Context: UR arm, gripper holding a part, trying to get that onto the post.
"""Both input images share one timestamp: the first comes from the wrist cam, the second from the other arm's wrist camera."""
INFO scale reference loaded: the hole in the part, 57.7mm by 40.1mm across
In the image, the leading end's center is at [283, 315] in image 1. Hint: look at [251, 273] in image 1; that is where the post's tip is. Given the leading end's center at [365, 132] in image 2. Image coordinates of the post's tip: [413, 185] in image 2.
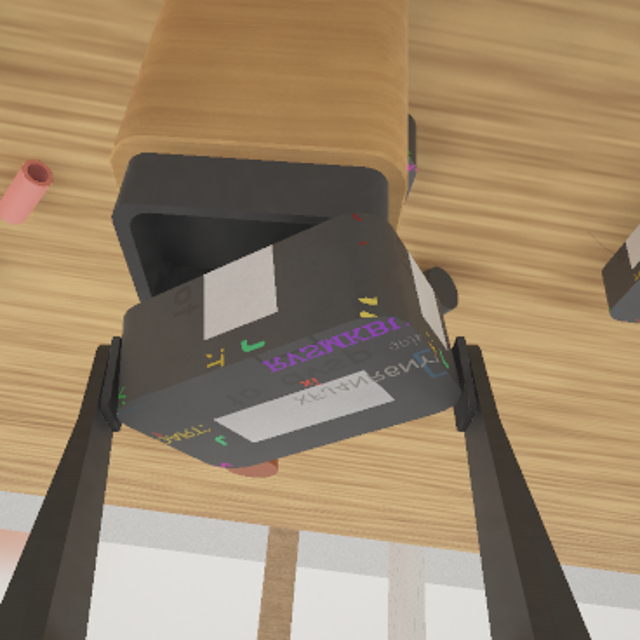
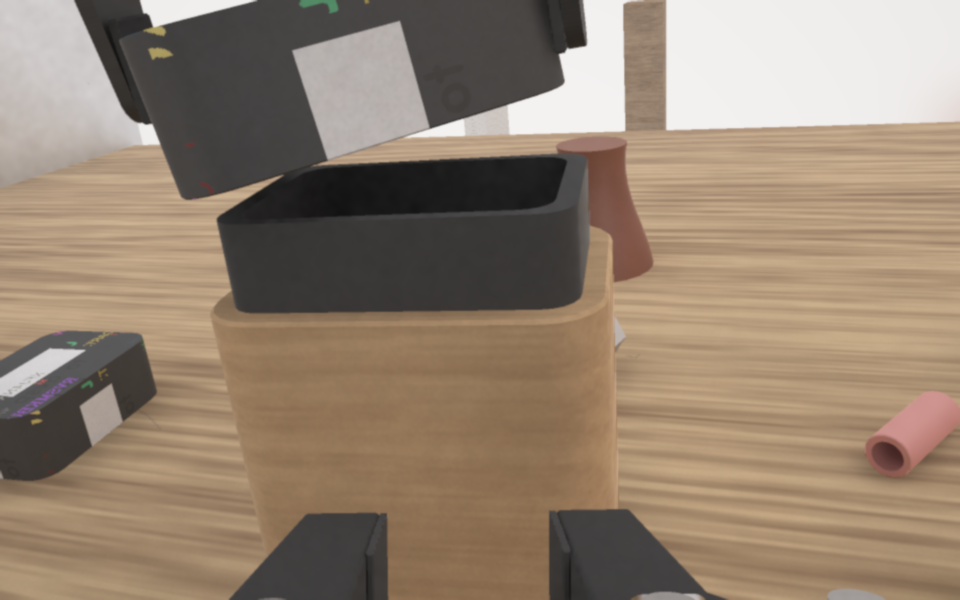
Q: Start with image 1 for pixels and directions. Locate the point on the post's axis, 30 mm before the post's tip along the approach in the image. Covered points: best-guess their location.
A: [233, 393]

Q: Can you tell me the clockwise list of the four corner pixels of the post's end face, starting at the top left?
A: [105, 201], [392, 221], [369, 331], [143, 313]

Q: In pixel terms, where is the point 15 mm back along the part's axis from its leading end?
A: [289, 375]

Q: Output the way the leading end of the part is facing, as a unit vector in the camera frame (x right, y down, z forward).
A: [-0.08, -0.86, 0.50]

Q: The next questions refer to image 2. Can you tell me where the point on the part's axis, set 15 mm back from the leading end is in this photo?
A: [337, 41]

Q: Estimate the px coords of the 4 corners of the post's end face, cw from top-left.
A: [202, 225], [297, 166], [588, 151], [576, 212]

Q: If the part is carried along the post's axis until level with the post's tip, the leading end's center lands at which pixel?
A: [372, 183]

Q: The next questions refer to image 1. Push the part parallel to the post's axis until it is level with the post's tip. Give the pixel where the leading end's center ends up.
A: [287, 283]

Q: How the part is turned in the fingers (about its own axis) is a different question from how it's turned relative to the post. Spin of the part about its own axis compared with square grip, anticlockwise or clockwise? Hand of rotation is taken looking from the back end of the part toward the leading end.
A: anticlockwise

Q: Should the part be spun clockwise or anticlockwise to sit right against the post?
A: clockwise

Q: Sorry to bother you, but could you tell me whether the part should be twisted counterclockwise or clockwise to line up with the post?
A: Clockwise

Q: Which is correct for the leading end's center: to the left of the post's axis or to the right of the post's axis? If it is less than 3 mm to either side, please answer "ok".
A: right

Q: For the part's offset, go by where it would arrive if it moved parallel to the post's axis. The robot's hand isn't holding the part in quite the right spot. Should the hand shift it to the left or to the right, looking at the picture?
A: It should shift it to the left.

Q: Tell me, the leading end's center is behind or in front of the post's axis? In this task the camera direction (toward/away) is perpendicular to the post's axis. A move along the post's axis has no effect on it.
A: behind

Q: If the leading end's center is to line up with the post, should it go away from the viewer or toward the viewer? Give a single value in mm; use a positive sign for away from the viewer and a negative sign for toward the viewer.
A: -1.8

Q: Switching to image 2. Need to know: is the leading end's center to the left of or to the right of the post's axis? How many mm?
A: 6.8 mm left
